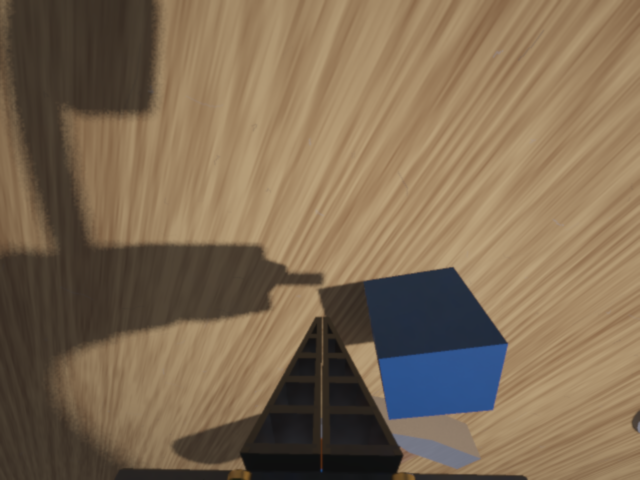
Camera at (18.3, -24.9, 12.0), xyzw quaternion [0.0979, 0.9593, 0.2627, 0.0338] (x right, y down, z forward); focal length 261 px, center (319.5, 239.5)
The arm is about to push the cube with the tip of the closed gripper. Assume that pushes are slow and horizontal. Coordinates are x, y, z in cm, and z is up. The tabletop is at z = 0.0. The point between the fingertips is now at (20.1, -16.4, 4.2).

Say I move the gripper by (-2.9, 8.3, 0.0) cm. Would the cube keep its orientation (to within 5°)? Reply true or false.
false
